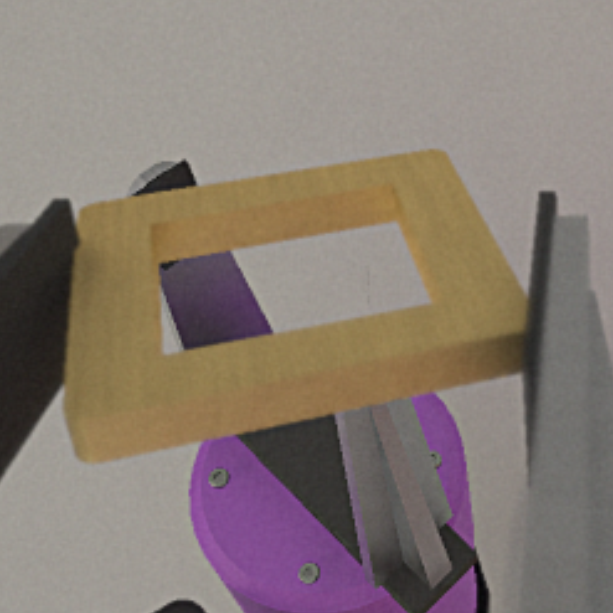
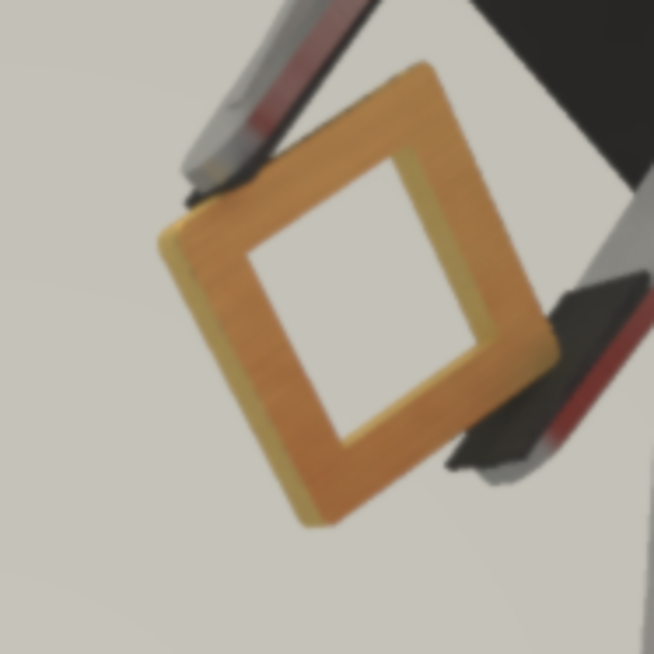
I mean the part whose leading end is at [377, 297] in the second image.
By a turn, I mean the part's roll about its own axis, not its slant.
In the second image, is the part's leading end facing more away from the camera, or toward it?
Toward
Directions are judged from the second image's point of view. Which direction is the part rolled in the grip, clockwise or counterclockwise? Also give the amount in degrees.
19.4° clockwise
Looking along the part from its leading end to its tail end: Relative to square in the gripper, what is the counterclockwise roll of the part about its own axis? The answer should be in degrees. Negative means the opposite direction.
-19.4
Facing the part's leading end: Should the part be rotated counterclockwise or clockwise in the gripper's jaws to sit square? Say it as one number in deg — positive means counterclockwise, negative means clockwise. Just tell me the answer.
19.4
